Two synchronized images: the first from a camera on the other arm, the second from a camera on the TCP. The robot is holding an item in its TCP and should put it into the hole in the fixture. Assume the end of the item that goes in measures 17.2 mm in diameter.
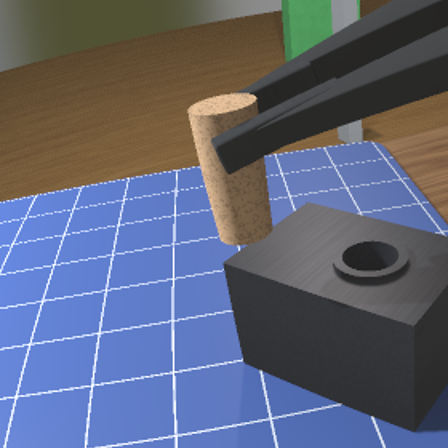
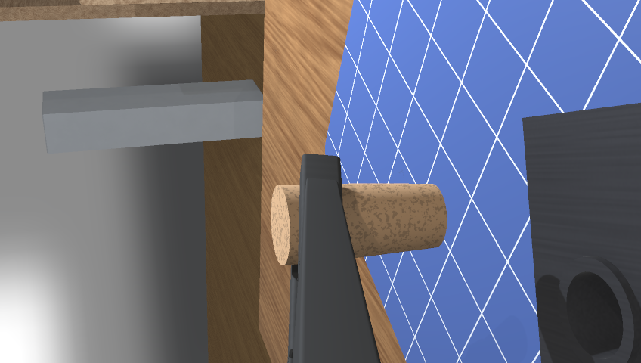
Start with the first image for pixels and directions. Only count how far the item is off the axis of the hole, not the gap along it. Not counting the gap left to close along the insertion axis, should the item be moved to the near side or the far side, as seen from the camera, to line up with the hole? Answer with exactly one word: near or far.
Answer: far
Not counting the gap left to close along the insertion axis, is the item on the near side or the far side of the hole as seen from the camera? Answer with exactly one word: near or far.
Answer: near
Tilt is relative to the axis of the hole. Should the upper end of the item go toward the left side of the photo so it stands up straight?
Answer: No
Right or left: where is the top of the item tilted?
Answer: left
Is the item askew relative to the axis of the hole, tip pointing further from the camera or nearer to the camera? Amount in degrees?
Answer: 1° nearer
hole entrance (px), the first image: (370, 255)
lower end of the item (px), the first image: (246, 231)
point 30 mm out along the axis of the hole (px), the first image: (366, 168)
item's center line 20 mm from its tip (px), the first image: (233, 166)
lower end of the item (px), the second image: (432, 215)
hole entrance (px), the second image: (593, 315)
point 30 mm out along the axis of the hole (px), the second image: (464, 337)
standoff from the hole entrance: 19.5 mm
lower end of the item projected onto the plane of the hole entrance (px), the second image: (504, 207)
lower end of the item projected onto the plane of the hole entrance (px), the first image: (255, 288)
